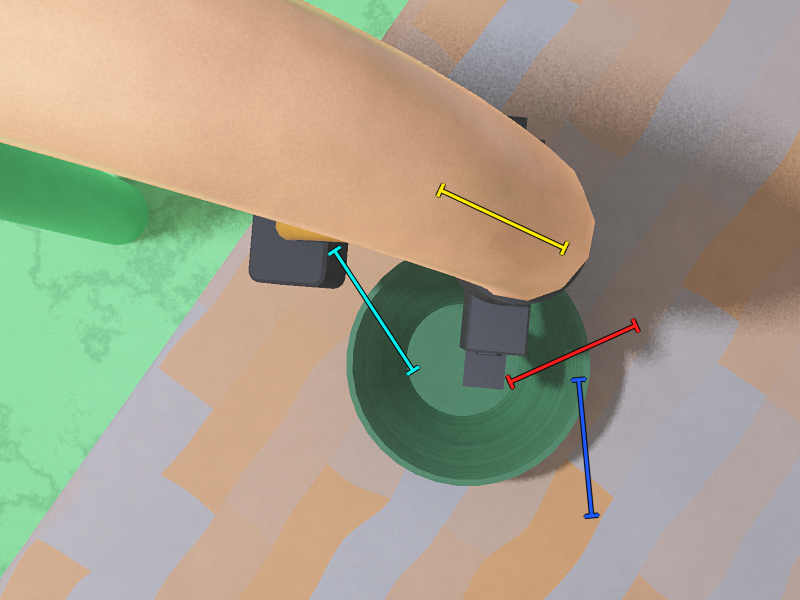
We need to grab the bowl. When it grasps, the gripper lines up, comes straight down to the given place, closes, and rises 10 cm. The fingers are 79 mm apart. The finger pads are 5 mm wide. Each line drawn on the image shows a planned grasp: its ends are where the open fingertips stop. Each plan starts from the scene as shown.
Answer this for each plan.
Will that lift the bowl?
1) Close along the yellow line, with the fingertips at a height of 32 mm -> No
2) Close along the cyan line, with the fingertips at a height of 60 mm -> No
